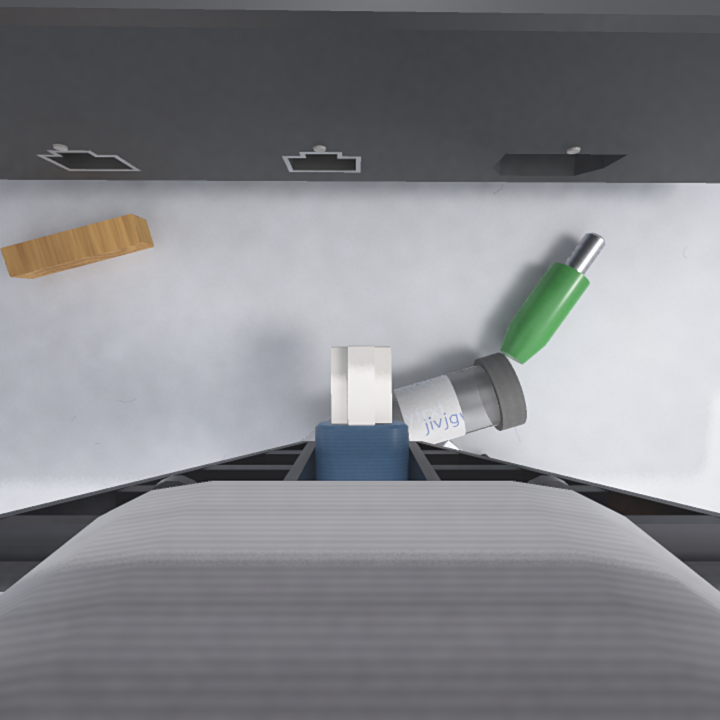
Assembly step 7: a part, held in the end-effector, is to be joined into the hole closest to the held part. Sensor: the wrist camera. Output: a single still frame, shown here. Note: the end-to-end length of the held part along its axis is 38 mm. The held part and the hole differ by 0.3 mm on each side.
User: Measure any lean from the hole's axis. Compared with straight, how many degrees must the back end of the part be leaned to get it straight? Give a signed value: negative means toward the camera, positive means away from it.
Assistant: +9°
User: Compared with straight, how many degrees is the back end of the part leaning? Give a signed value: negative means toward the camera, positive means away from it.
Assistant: -9°
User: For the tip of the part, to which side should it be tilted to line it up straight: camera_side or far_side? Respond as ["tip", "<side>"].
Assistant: ["tip", "camera_side"]
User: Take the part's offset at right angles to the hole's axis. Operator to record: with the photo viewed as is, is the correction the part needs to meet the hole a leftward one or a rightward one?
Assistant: Leftward
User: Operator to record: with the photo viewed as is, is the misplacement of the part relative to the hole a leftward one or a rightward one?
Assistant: Rightward
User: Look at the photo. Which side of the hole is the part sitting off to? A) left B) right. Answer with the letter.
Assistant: B
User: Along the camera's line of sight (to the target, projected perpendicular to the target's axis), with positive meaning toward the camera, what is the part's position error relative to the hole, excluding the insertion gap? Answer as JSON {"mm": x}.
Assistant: {"mm": -2.0}
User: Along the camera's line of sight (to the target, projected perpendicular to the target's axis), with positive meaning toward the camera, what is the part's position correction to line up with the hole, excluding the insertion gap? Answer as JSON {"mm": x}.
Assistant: {"mm": 2.0}
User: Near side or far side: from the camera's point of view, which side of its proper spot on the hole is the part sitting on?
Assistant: Far side
